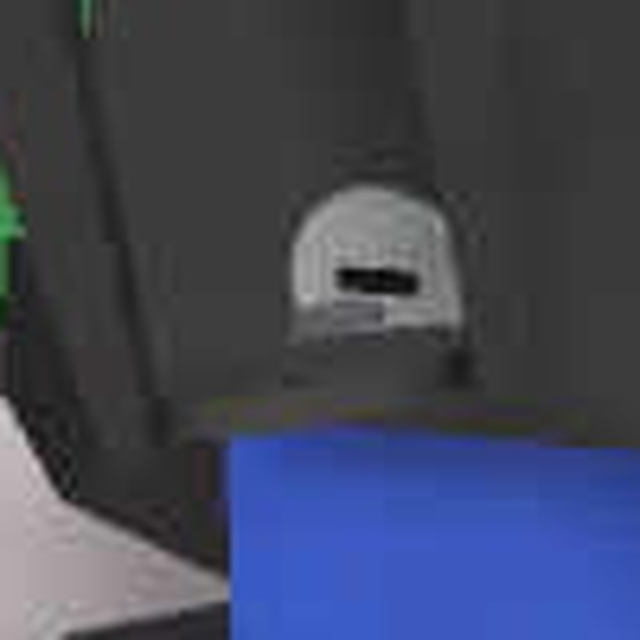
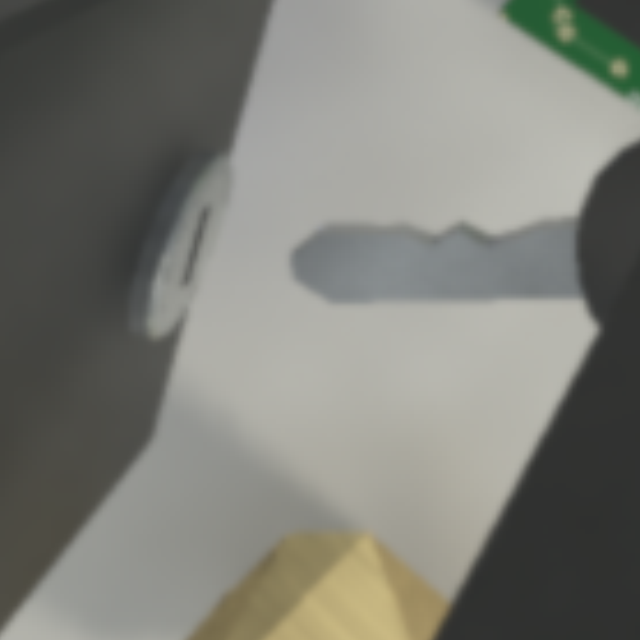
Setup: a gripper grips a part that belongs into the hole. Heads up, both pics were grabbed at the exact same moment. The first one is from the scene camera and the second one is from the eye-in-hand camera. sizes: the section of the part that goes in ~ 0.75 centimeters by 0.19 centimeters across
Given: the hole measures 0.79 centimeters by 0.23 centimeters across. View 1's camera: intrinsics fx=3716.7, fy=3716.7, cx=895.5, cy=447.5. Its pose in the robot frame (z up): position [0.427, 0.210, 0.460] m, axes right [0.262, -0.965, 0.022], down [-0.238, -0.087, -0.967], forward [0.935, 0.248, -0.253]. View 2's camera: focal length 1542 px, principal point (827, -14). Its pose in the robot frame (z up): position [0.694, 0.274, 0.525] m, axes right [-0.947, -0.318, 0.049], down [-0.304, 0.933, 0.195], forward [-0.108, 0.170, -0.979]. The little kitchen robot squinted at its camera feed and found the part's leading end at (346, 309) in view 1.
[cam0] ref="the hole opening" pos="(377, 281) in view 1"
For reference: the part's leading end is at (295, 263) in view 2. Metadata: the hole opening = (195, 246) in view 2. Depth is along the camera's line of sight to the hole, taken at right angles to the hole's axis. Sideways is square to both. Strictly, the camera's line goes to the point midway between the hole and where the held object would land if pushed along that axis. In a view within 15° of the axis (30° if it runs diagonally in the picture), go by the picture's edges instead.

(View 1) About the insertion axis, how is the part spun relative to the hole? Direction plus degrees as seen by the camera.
CCW 11°
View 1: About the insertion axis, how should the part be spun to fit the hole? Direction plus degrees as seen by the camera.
CW 11°
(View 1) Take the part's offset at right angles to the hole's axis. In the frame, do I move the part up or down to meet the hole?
up
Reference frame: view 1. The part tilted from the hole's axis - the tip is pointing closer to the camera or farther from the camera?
Farther
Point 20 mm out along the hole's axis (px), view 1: (283, 328)
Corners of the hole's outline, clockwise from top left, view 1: (335, 265), (418, 271), (418, 297), (336, 291)
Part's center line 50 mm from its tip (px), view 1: (310, 406)
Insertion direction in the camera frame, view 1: [0.26, -0.24, 0.94]
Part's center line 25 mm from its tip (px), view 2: (568, 257)
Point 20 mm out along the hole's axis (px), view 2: (412, 308)
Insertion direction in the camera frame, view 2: [-0.95, -0.30, -0.11]
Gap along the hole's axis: 8.7 mm
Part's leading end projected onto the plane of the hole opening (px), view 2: (200, 235)
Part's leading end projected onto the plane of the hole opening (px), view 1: (386, 289)
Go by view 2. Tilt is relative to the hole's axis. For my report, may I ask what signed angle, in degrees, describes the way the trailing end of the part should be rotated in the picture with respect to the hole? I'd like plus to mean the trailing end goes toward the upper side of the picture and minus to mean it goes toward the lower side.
-16°
